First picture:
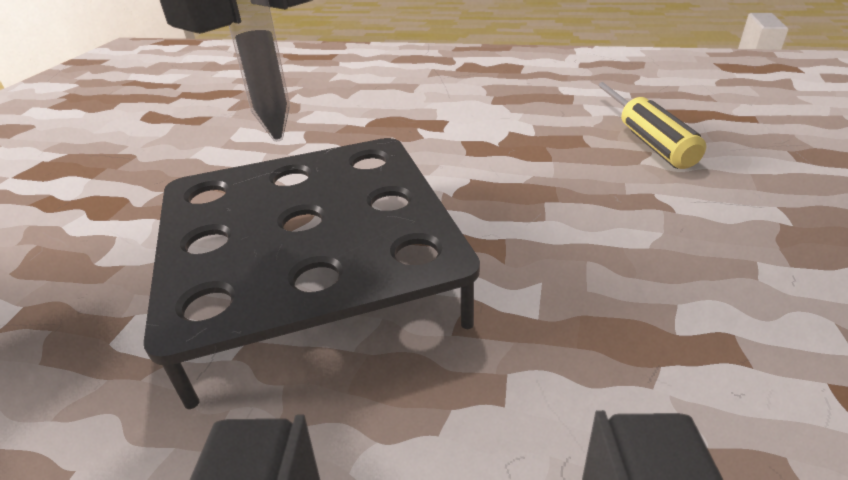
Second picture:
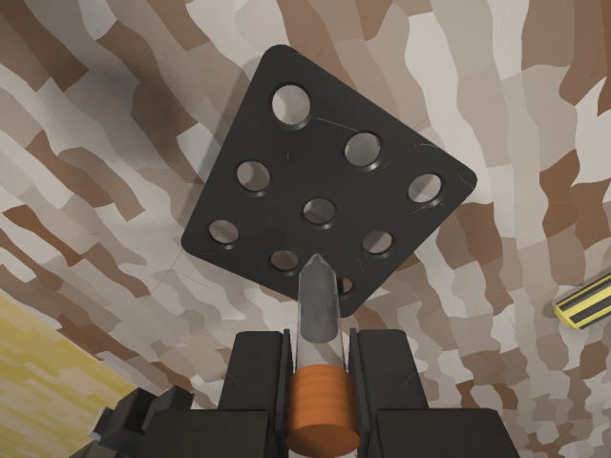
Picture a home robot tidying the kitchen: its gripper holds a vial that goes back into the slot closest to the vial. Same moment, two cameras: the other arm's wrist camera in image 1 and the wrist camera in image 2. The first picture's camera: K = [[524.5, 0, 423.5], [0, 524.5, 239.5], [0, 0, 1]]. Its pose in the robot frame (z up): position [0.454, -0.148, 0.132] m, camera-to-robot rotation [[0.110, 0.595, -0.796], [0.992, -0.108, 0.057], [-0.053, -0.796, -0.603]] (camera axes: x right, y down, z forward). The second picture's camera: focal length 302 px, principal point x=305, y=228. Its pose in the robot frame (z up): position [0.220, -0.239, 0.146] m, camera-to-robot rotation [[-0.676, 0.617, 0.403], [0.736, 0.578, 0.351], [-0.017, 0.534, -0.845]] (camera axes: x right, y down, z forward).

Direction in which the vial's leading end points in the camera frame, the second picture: [0.01, -0.54, 0.84]
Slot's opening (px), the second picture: x=319, y=214
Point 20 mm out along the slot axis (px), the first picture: x=291, y=174
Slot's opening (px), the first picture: x=301, y=217
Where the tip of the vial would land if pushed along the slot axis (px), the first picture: x=297, y=219
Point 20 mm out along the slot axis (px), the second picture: x=320, y=236
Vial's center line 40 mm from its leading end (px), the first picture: x=251, y=25
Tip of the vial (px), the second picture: x=316, y=256

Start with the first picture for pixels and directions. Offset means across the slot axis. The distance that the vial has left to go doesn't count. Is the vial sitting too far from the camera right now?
No

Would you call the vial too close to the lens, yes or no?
Yes
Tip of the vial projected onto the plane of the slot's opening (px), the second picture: x=315, y=214
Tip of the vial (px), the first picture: x=278, y=139
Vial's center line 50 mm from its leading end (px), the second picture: x=320, y=371
